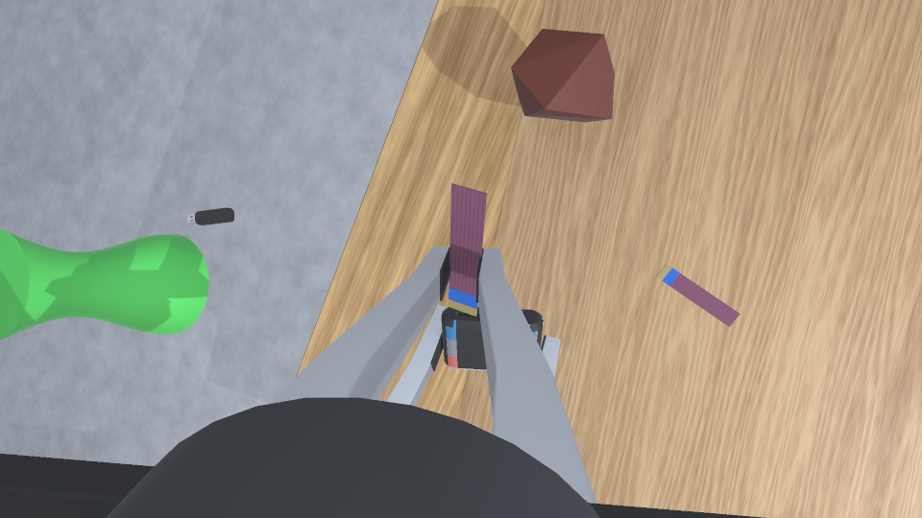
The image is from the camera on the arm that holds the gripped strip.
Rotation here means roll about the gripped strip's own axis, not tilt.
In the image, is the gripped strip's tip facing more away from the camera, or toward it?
away

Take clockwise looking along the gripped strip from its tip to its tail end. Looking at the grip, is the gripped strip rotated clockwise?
no

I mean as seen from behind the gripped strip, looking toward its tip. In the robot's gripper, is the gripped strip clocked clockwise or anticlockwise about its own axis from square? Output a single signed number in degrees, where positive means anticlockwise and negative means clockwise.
-18
